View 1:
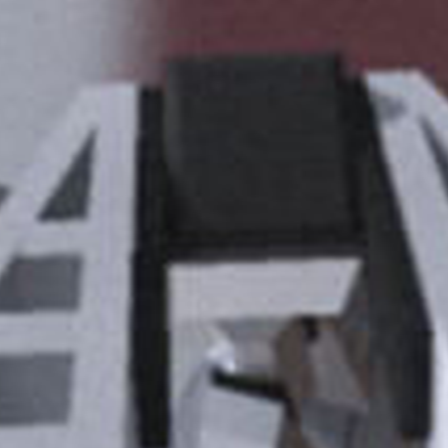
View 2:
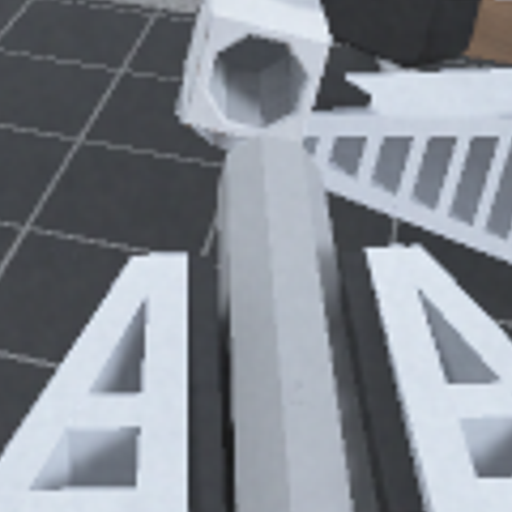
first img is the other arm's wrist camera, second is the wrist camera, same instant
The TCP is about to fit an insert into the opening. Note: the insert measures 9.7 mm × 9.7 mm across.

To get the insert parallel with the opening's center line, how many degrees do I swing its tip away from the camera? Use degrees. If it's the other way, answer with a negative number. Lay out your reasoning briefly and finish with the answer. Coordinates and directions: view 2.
If it were straight, the insert would be seen about 24° from end-on
It's seen about 31° from end-on
Its tail end leans 31 - 24 = 7° away from the camera, so its tip points toward the camera
Final answer: +7
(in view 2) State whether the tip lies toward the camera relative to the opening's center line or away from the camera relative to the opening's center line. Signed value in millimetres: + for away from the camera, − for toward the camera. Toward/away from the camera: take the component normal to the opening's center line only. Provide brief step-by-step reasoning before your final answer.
View 2: tip at [269, 180], opening at [256, 83]
View 1: tip at [249, 296], opening at [252, 230]
Let g be the gap along the axis, d the offset away from view 2's camera, and s the offset to the right in view 2
s ≈ 0.4 mm
In view 2 it looks 9.6 mm out along the axis: 0.34 g + 0.94 d = 9.6
In view 1 it looks 0.3 mm across the axis (right is positive): 0.98 d - 0.19 s = 0.3
Solving: g = 27.2 mm, d = 0.4 mm
Final answer: +0.4
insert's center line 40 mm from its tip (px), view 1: [276, 365]
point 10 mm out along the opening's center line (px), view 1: [250, 255]
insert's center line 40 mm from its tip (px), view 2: [297, 490]
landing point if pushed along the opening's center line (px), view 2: [259, 86]
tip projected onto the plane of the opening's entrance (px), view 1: [254, 236]
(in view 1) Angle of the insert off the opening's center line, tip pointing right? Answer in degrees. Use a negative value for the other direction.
-6
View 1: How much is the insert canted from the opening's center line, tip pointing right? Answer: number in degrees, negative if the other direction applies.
-6
